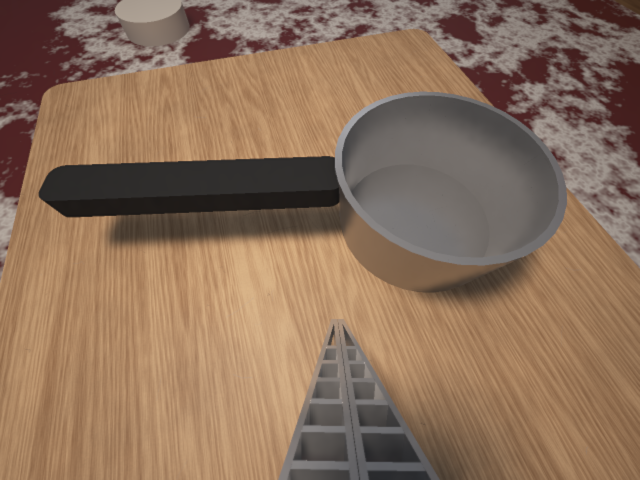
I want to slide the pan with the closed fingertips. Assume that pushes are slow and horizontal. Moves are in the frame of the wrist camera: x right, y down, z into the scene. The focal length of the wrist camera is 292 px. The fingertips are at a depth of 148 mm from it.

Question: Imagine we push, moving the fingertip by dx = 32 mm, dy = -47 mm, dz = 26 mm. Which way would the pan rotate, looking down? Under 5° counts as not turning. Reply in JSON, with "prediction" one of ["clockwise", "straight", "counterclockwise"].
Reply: {"prediction": "straight"}

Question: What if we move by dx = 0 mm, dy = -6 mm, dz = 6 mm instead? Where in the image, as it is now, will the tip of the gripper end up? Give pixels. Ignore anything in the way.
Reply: [336, 309]

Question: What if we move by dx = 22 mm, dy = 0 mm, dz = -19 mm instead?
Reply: [390, 335]

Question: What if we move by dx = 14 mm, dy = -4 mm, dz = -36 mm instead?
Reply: [379, 339]
